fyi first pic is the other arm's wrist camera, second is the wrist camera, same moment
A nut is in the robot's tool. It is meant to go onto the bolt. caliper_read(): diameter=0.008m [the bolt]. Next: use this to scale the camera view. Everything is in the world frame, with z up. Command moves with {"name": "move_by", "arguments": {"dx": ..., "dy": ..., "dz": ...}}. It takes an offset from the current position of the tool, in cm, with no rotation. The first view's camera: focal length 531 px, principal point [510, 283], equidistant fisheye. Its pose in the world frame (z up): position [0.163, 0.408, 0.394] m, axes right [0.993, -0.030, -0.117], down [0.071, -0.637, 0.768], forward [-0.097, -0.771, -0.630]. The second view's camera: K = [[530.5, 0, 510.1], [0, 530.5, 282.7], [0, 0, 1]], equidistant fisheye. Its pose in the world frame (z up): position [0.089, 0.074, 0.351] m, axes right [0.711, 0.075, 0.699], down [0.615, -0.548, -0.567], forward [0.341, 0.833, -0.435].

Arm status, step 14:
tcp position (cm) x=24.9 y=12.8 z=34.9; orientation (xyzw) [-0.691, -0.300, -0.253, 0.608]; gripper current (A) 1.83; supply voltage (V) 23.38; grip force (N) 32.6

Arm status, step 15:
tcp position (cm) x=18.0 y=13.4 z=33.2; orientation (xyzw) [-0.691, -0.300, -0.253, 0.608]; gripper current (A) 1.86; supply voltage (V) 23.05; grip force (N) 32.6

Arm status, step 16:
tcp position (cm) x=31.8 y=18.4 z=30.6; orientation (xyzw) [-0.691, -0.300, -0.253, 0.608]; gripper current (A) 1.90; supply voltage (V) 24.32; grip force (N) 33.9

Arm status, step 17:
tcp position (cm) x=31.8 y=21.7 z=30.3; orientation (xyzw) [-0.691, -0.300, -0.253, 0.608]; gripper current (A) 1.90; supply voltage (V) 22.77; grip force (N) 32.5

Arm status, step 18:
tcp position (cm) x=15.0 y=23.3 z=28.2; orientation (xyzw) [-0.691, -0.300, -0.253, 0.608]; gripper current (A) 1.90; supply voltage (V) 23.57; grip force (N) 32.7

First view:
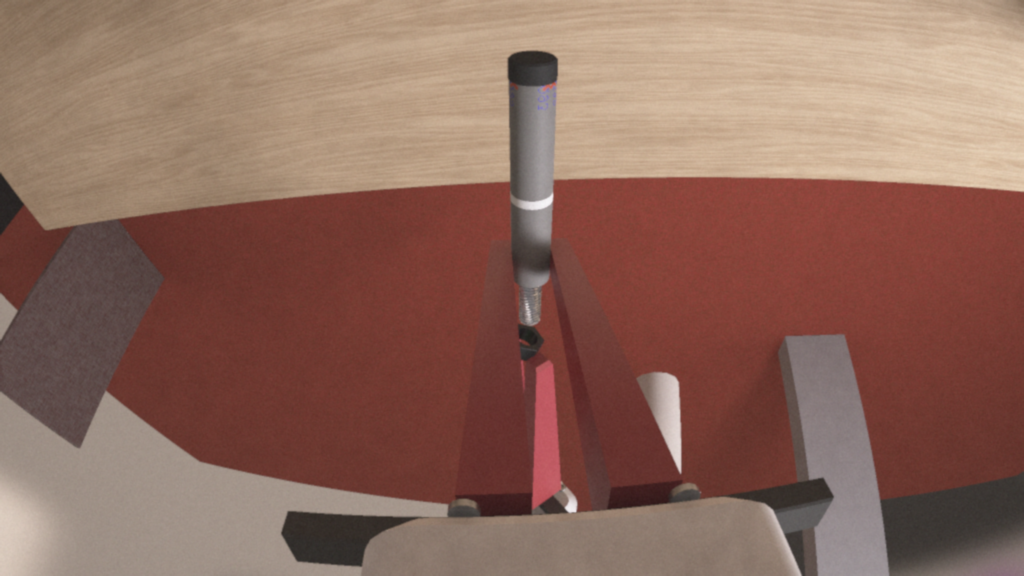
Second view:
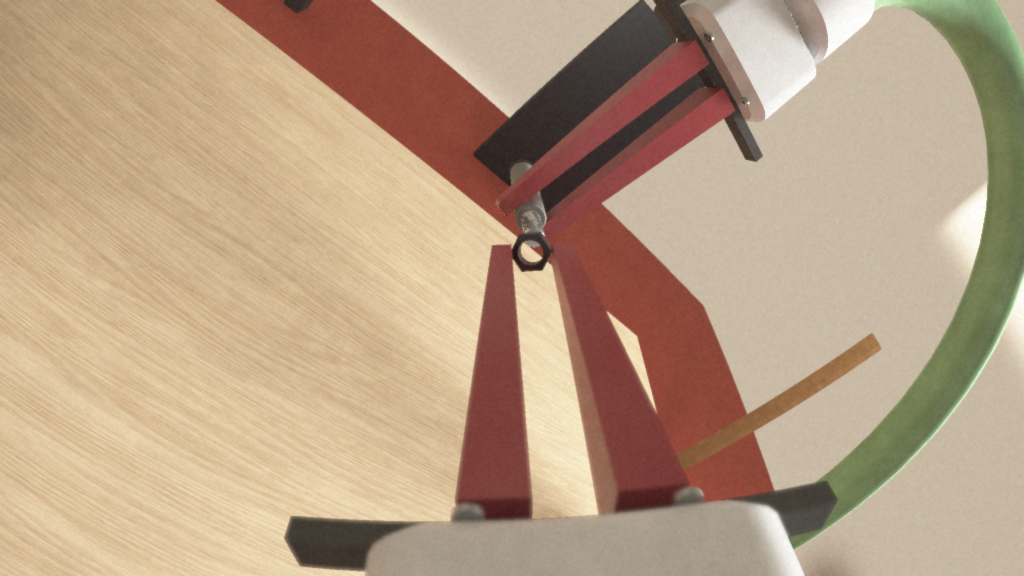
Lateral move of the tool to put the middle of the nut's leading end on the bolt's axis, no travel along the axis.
{"name": "move_by", "arguments": {"dx": 0.1, "dy": 0.0, "dz": 0.1}}

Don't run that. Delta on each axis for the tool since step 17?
x=-16.8 y=1.6 z=-2.1

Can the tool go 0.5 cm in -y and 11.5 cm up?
{"name": "move_by", "arguments": {"dx": 0.0, "dy": -0.5, "dz": 11.5}}

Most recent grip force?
32.7 N
